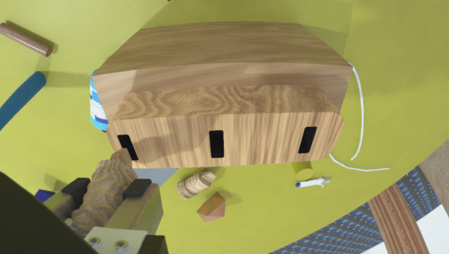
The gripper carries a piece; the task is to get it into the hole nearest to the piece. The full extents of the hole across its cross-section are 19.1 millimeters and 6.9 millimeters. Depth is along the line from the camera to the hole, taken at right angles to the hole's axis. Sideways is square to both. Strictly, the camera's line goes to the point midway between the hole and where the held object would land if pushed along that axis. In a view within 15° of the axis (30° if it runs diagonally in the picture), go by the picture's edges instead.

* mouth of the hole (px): (128, 148)
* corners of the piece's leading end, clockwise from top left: (121, 148), (126, 148), (132, 160), (126, 161)
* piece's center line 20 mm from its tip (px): (116, 184)
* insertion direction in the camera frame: [-0.05, -0.67, 0.74]
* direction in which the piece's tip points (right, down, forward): [-0.05, -0.65, 0.76]
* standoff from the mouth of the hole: 1.1 mm
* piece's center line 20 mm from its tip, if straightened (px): (116, 184)
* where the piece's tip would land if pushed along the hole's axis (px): (127, 153)
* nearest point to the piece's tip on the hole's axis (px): (127, 149)
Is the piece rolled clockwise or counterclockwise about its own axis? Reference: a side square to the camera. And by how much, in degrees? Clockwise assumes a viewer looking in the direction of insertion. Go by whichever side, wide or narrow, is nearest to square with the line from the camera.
counterclockwise, 32.8 deg
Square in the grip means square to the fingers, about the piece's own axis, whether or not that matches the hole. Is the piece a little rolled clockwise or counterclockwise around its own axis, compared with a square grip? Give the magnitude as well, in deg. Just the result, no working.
0.0 deg
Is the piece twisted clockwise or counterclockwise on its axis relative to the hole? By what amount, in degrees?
0.0 deg
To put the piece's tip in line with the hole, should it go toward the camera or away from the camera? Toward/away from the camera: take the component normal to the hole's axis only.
toward
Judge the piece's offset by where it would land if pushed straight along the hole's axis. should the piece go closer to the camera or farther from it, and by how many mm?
closer to the camera, 4.1 mm
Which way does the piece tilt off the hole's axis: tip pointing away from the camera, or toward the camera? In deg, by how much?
away, 1.2 deg
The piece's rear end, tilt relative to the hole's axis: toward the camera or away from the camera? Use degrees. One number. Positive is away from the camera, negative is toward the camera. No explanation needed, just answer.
-1.2
